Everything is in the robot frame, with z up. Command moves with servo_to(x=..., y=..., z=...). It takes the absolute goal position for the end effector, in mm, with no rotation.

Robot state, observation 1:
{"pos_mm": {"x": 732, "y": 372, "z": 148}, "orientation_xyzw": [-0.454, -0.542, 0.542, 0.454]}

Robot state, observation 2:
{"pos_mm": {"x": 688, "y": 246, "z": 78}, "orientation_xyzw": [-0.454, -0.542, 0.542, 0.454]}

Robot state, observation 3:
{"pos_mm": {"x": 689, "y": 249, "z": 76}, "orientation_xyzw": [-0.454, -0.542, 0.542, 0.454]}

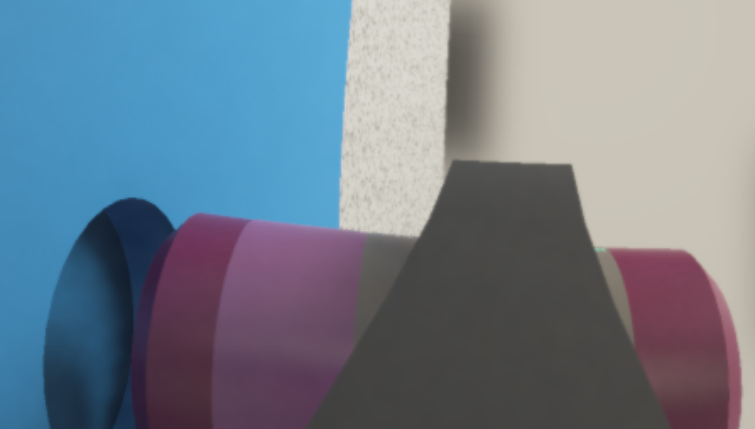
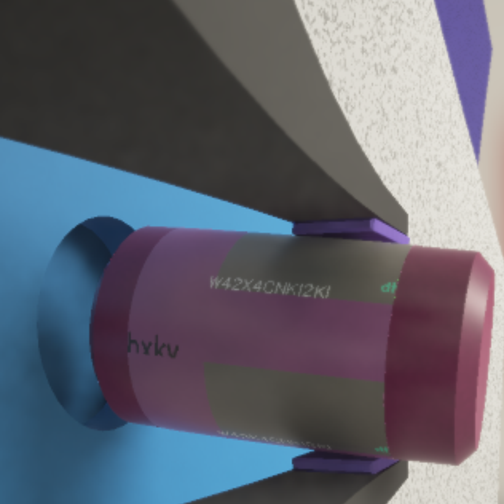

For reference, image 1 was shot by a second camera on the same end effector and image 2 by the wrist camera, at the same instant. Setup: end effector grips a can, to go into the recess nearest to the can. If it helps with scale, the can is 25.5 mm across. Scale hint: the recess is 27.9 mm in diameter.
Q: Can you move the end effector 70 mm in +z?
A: servo_to(x=689, y=249, z=146)

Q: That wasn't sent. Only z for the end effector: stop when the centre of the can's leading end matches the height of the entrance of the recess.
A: servo_to(x=689, y=249, z=72)
